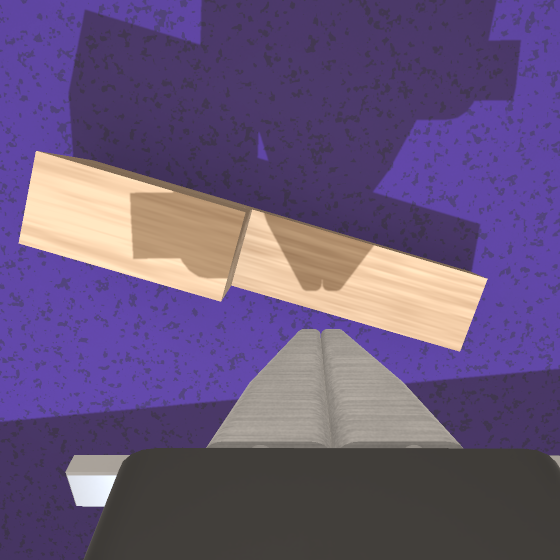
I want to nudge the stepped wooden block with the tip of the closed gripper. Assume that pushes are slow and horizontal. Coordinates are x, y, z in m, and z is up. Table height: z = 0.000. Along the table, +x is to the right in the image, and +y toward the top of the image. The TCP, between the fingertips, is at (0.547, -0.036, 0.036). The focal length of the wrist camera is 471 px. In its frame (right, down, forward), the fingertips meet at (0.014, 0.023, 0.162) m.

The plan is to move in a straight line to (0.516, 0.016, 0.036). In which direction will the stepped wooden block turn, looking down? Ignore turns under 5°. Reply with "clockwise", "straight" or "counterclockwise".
counterclockwise
